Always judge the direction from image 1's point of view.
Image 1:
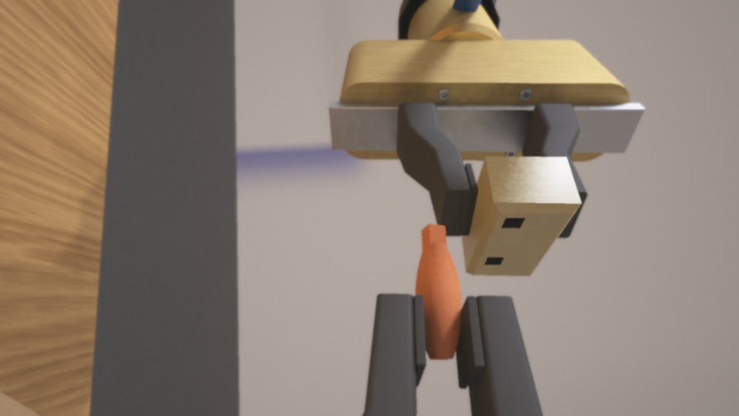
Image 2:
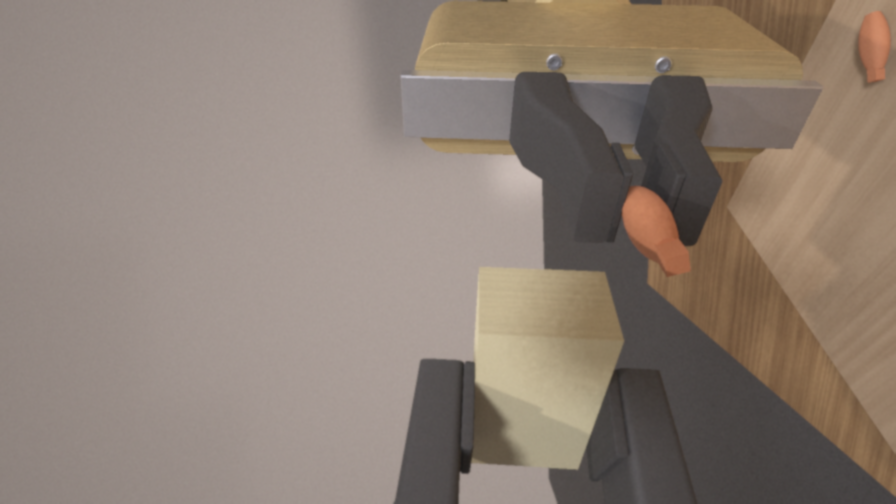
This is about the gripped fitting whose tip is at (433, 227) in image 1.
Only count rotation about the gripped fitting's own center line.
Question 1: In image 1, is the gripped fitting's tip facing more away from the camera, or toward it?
Away

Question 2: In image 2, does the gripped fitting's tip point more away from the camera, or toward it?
Toward

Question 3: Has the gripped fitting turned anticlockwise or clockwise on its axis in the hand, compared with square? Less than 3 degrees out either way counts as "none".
Clockwise
